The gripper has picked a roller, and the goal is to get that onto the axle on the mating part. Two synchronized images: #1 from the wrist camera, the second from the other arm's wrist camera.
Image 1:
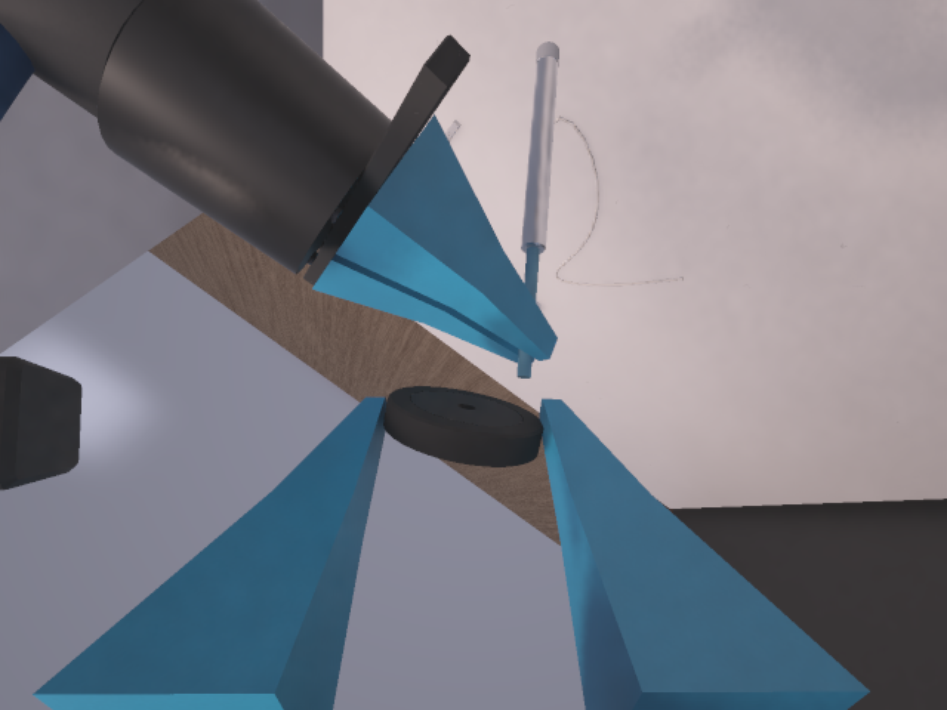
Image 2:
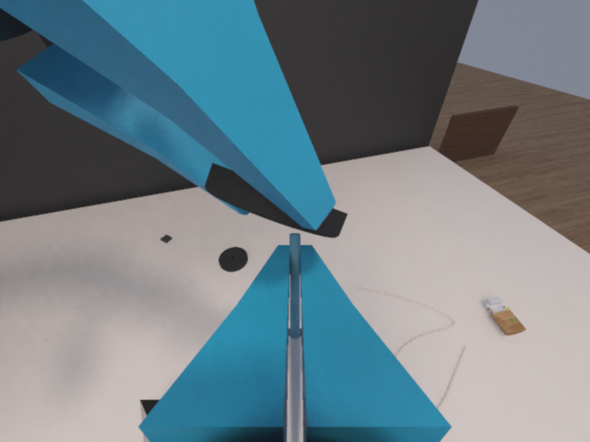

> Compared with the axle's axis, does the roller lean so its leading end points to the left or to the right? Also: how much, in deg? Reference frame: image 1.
7° right
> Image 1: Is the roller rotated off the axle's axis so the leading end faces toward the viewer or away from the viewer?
toward
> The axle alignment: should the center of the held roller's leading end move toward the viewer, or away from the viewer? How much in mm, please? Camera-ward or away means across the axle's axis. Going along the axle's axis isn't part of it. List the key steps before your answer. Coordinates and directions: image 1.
Image 1: leading end at (466, 406), axle at (523, 377)
Image 2: leading end at (273, 212), axle at (295, 234)
Let g be the gap along the axis, d the offset away from image 1's camera, and s the offset to the right in image 1
s ≈ -18.9 mm
In image 1 it looks 11.0 mm out along the axis: 0.98 g + 0.2 d + 0.01 s = 11.0
In image 2 it looks -8.0 mm across the axis (right is positive): 0.83 d - 0.56 s = -8.0
Solving: g = 16.0 mm, d = -22.4 mm
Final answer: 22.4 mm away
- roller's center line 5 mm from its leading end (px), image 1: (463, 421)
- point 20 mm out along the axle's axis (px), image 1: (519, 430)
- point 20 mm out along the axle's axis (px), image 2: (295, 193)
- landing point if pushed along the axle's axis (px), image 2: (274, 253)
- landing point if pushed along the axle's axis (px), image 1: (471, 359)
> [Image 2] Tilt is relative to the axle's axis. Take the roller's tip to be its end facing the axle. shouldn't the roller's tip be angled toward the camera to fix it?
no
